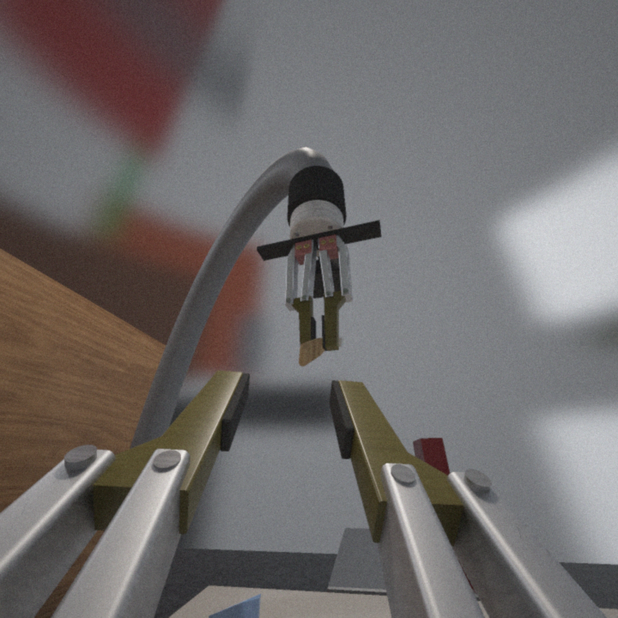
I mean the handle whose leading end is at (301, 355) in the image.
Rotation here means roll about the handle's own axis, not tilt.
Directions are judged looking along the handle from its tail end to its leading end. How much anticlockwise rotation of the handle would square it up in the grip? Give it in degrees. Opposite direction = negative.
-13
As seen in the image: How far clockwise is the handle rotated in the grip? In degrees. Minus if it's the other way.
13
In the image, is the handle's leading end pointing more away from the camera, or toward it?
toward
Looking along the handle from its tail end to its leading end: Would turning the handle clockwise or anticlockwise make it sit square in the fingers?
clockwise
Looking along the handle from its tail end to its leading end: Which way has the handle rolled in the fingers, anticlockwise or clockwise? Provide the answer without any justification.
anticlockwise
